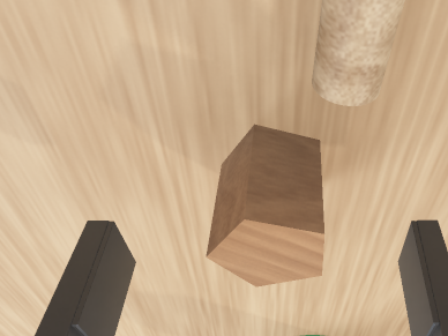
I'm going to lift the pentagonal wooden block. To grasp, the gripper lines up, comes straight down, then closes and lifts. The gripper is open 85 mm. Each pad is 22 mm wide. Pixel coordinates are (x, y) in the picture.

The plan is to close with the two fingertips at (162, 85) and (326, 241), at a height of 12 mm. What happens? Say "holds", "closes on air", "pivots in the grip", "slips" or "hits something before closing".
holds
